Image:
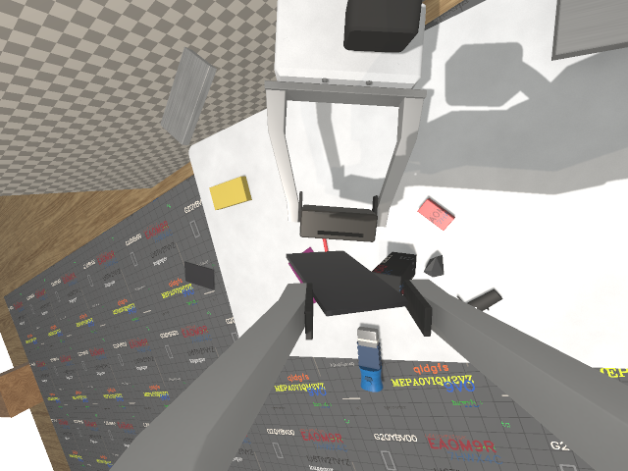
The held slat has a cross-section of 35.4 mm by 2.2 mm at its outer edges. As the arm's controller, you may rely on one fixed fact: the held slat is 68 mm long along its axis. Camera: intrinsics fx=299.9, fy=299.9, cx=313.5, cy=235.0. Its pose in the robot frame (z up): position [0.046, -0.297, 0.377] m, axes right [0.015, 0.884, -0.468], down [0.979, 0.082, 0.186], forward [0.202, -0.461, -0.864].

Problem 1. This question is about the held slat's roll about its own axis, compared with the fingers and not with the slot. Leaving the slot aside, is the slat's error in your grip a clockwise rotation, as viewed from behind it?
Yes
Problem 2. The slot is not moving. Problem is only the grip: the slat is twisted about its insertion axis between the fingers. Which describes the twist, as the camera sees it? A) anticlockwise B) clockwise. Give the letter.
B
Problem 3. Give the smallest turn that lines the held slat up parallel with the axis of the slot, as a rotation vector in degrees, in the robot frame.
[18, -2, 1]
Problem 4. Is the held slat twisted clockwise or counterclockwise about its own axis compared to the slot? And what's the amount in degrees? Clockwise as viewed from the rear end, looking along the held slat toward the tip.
Counterclockwise, 2 deg
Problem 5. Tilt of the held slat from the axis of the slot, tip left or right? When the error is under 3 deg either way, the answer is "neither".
Left
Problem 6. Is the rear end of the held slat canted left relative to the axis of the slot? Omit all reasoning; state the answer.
No
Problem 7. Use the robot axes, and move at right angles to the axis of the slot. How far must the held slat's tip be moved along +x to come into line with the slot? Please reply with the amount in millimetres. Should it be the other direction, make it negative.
2.4
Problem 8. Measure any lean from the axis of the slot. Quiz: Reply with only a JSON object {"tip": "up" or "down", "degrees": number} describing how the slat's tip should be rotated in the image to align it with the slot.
{"tip": "down", "degrees": 2}
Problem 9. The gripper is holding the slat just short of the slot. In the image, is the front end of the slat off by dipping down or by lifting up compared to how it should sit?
up
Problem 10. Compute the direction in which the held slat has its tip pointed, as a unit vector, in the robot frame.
[-0.06, -0.71, -0.70]
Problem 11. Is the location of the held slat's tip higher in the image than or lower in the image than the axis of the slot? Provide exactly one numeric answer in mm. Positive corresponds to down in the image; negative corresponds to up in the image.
-2.1
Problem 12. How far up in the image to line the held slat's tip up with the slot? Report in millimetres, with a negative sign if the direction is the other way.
-2.1
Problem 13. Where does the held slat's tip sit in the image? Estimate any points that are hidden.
(315, 253)
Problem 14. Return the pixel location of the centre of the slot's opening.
(340, 233)
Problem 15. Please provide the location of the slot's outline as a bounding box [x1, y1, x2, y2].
[317, 230, 363, 237]
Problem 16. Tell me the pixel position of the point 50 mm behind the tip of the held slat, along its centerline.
(350, 289)
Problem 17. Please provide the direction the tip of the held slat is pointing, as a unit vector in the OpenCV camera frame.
[-0.30, -0.25, 0.92]
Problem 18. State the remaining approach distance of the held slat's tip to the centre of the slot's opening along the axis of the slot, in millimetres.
Unclear from nearly end-on: about 52 to 77 mm. A look from the side would settle it.
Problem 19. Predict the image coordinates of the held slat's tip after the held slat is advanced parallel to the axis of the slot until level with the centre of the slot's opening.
(315, 231)
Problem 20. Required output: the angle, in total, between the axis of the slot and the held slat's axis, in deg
18 deg
